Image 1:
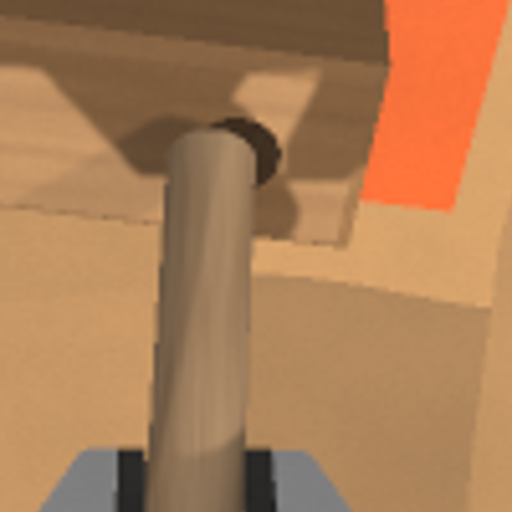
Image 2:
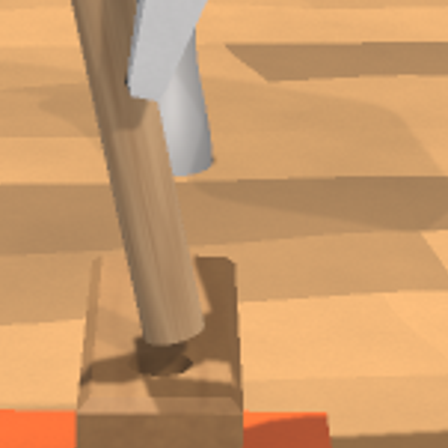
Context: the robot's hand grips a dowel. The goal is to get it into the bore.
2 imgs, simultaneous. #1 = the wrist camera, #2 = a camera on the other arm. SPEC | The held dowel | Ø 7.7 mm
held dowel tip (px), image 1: (211,159)
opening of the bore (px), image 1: (236,155)
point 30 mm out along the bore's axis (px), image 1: (234,379)
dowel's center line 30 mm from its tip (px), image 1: (196,447)
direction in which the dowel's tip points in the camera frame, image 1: [0.04, -0.84, 0.55]
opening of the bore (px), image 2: (160,363)
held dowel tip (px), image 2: (174,331)
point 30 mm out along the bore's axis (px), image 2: (169,131)
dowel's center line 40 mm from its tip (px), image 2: (109,28)
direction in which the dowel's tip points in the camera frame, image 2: [0.16, 0.96, 0.24]
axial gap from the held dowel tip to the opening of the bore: 3.3 mm
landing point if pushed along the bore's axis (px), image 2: (173,356)
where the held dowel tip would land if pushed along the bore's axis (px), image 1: (211,137)
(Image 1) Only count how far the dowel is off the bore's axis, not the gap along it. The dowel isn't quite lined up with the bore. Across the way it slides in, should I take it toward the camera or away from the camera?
away
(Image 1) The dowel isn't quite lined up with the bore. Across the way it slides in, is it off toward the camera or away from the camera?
toward
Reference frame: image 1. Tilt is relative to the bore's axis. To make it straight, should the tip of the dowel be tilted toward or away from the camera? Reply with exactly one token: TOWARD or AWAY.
AWAY
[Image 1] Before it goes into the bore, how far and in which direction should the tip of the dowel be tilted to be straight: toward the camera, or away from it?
13.3° away from the camera
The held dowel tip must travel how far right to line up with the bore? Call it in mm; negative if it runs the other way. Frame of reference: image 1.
2.2
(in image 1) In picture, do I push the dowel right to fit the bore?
Yes
